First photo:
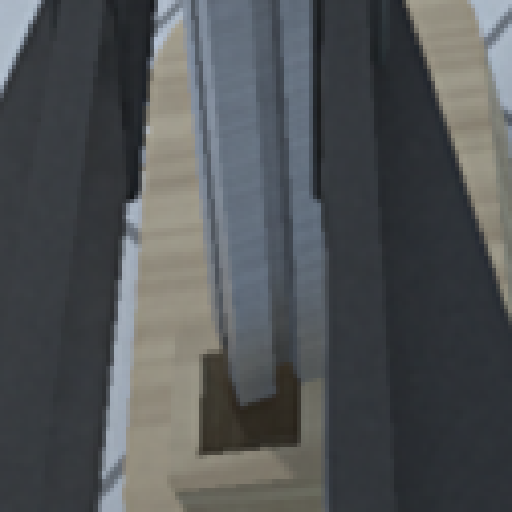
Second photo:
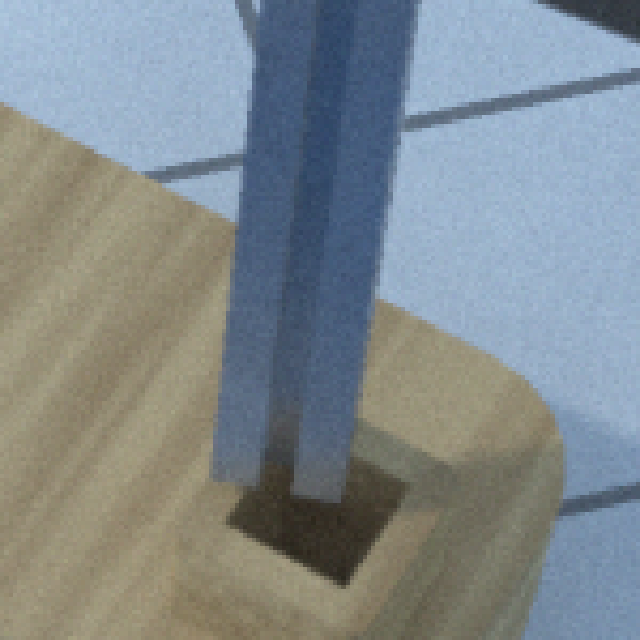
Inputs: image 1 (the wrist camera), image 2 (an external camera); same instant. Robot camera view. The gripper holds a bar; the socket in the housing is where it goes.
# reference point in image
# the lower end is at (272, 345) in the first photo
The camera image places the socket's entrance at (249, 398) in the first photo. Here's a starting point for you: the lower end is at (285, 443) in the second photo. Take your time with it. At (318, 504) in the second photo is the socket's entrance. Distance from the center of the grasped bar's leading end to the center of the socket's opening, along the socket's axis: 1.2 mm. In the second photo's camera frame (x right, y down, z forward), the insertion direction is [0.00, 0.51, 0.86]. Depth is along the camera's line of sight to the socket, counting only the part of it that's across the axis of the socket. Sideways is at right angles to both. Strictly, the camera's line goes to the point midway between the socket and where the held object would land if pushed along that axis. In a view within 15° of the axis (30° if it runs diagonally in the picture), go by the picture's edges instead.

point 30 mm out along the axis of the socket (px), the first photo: (172, 245)
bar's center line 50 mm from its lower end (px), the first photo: (250, 16)
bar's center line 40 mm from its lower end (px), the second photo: (336, 47)
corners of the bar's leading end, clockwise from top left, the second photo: (232, 385), (360, 408), (340, 503), (209, 479)
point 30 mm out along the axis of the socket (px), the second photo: (351, 290)
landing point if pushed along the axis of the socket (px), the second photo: (284, 451)
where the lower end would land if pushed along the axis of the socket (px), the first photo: (274, 351)

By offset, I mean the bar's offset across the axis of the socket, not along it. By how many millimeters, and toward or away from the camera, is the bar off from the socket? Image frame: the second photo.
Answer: 4.1 mm away from the camera.

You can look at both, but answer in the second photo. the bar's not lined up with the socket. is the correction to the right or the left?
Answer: to the right

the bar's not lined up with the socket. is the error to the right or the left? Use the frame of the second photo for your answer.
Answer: to the left

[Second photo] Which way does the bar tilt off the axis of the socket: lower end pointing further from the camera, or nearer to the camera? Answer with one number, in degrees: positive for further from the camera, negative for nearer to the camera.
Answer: -12

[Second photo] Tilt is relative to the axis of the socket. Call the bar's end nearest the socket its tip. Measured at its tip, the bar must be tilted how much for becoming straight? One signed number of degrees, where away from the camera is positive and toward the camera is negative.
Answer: +12°

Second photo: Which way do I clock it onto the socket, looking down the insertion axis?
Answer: Clockwise

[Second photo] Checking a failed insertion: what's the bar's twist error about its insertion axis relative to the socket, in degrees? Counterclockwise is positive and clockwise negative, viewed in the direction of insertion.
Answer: 20°

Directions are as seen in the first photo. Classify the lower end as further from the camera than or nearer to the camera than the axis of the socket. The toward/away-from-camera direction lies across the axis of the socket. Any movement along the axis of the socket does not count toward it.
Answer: further
